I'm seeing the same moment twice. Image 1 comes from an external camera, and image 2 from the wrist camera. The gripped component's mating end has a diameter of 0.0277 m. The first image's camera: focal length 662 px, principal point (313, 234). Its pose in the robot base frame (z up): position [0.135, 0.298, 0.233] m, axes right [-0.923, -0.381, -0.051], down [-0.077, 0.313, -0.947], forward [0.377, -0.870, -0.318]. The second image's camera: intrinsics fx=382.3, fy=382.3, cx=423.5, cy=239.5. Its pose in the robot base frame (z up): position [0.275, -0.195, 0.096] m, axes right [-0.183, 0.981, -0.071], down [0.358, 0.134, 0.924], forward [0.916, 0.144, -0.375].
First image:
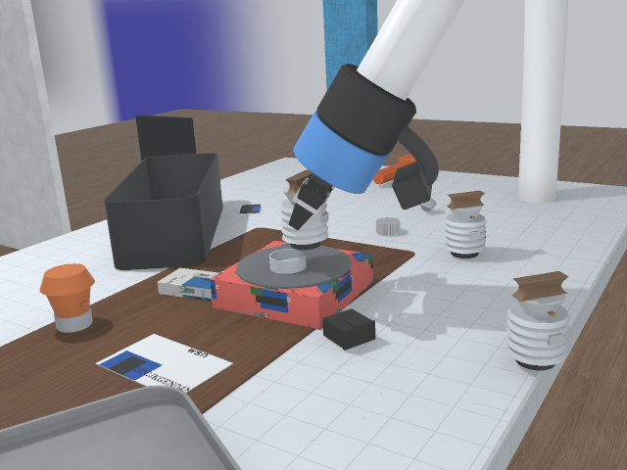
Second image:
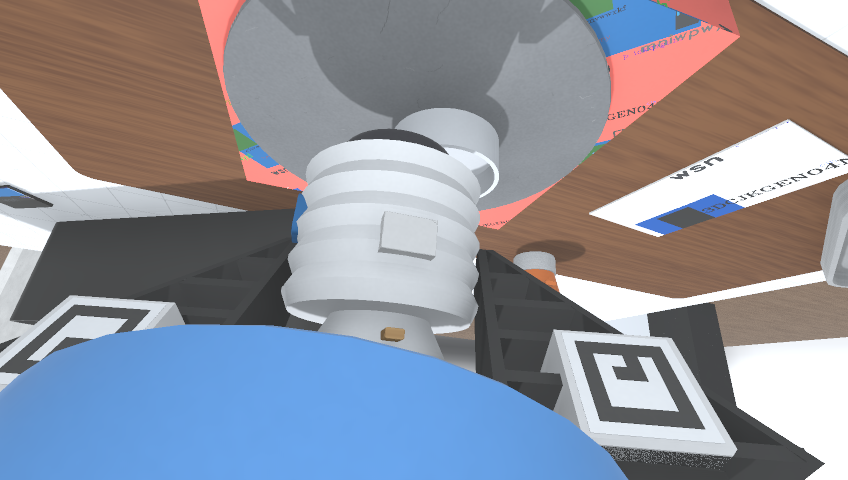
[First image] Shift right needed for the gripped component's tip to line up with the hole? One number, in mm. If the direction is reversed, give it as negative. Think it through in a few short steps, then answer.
Tip at (306, 244), hole at (287, 254)
Gap along the axis ≈ 5.4 mm
Pushed straight in, it lands at (306, 250)
Its miss has a component of 19.2 px right
Scale that way ≈ 1.17 px/mm
Offset = 19.2 / 1.17 = 16.4 mm
Answer: -16.4
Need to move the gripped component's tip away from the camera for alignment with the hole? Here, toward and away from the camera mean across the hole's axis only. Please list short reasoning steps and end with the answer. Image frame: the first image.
The first image: tip at (306, 244), hole at (287, 254)
The second image: tip at (397, 163), hole at (442, 178)
Let g be the gap along the axis, d the offset away from the first image's camera, and s the offset to the right in the first image
s ≈ 16.4 mm
In the first image it looks 7.5 mm out along the axis: 0.94 g + 0.34 d - 0.01 s = 7.5
In the second image it looks -11.1 mm across the axis (right is positive): -0.97 d - 0.24 s = -11.1
Solving: g = 5.5 mm, d = 7.4 mm
Answer: no
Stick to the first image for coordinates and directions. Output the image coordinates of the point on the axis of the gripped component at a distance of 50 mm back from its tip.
(302, 188)
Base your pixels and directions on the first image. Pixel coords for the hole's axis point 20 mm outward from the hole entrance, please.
(285, 232)
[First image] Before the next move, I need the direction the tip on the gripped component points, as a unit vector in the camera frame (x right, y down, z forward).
[0.06, 0.95, 0.32]
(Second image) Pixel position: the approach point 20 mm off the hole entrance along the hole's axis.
(438, 244)
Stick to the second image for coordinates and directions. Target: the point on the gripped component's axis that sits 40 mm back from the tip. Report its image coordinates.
(378, 333)
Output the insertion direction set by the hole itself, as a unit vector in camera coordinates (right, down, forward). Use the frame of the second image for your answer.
[0.07, -0.92, 0.38]
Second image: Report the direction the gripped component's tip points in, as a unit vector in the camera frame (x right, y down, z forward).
[0.07, -0.93, 0.37]
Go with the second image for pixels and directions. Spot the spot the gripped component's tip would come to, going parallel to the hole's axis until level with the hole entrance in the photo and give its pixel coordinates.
(399, 145)
